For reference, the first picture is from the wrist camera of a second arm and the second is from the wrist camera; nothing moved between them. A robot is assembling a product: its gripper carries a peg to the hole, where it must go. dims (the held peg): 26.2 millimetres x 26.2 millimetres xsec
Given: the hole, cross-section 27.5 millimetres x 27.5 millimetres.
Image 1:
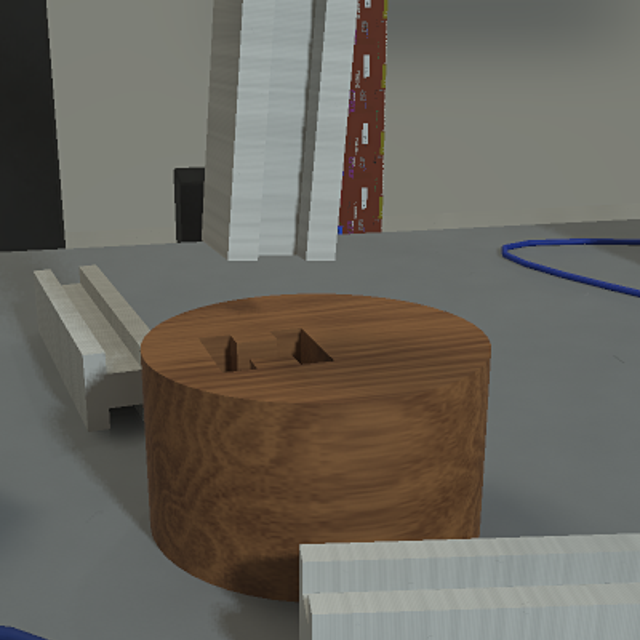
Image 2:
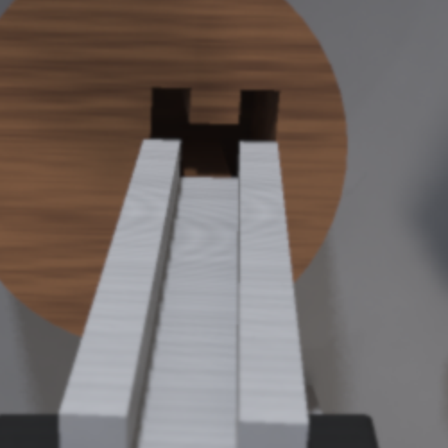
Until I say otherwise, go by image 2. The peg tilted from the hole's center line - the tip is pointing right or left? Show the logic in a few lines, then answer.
Tip at (207, 206)
50 mm back along its center line: (199, 300)
If it were straight, that would be at (228, 293)
The difference has a component of 28.5 px left
At about 6.15 px/mm, that's 28.5 / 6.15 = 4.6 mm
Its rear end leans asin(4.6 / 50) = 5° that way, so its tip points right
Answer: right
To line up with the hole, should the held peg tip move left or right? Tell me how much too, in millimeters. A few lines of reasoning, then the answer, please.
Tip at (207, 206), hole at (211, 153)
Gap along the axis ≈ 23.7 mm
Pushed straight in, it lands at (200, 176)
Its miss has a component of 10.6 px left
Scale that way ≈ 4.53 px/mm
Offset = 10.6 / 4.53 = 2.3 mm
Answer: right, 2.3 mm
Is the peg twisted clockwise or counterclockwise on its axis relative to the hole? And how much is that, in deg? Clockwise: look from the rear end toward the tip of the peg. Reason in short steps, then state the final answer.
Across its tip, its midline runs from (143, 205) to (272, 208)
Matched to the hole, that would run from (143, 203) to (272, 209)
So it's rolled about 1° counterclockwise
Answer: counterclockwise, 1°
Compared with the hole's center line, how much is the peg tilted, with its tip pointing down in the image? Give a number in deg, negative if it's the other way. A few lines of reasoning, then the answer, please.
Tip at (207, 206)
50 mm back along its center line: (199, 300)
If it were straight, that would be at (228, 293)
The difference has a component of 7.9 px down in the image
At about 5.84 px/mm, that's 7.9 / 5.84 = 1.4 mm
Its rear end leans asin(1.4 / 50) = 2° that way, so its tip points up in the image
Answer: -2
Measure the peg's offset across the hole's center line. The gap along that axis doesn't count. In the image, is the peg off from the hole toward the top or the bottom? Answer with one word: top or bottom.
bottom
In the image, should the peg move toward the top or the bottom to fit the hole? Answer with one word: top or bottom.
top
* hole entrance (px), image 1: (263, 349)
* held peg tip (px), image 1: (265, 250)
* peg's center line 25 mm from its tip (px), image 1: (273, 146)
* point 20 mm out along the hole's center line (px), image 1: (262, 270)
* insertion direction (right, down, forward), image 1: [0.03, 0.94, 0.35]
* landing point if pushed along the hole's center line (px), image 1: (267, 342)
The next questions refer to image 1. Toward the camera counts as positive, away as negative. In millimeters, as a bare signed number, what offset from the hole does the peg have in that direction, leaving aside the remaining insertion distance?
-5.5
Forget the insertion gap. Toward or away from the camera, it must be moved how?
Toward the camera
